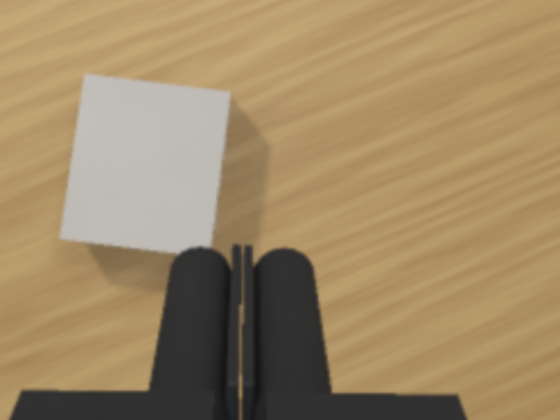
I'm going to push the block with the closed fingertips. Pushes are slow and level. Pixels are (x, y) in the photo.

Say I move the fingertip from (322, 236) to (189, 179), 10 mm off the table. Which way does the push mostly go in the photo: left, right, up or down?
left

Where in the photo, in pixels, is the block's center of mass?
(151, 163)

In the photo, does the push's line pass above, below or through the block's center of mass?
Through it

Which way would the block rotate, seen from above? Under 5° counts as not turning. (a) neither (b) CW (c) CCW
a
